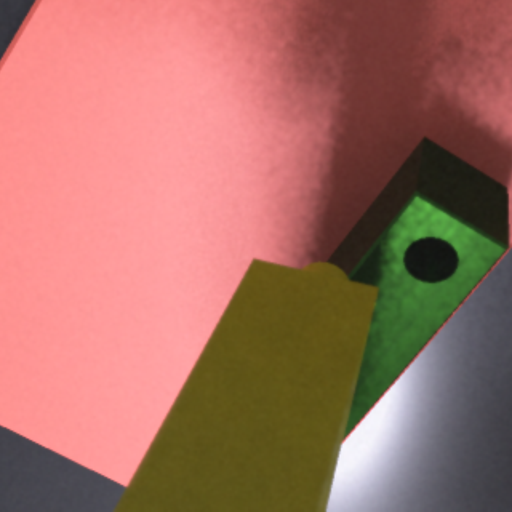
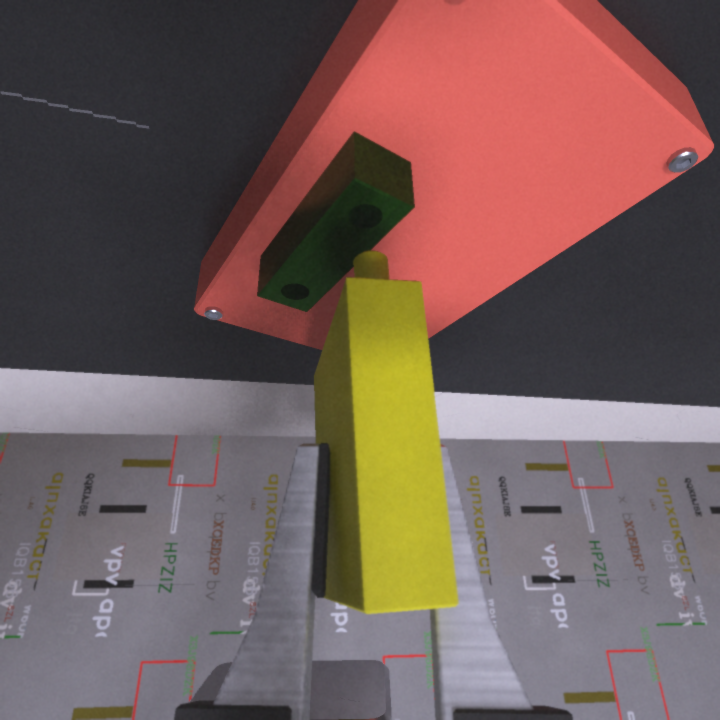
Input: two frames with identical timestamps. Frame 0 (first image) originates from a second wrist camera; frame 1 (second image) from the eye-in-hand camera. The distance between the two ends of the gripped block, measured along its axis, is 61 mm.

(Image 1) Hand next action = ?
Tilt the gripped block's rear end 3° right and 5° away from the camera, pivoting on its tip. Roll it 22° clockwise, as seen from its rear end. Move the gripped block 6.5 mm right. Then slide it straight in.
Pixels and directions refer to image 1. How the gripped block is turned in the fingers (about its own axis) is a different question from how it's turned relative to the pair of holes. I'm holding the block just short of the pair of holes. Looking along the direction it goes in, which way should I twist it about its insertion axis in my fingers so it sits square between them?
Counterclockwise
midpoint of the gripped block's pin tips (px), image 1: (298,396)
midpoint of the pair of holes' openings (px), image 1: (364,340)
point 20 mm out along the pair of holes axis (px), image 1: (337,479)
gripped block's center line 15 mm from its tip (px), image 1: (259,505)
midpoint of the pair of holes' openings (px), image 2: (326,258)
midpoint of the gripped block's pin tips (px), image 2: (355,297)
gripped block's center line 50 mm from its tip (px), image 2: (369,533)
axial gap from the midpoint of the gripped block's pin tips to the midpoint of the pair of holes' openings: 10.3 mm
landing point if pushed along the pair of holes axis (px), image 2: (354,260)
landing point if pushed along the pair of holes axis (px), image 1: (316,332)
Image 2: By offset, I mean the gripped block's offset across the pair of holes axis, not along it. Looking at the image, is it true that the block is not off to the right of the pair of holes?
No
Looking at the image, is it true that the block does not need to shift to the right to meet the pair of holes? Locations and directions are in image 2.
Yes
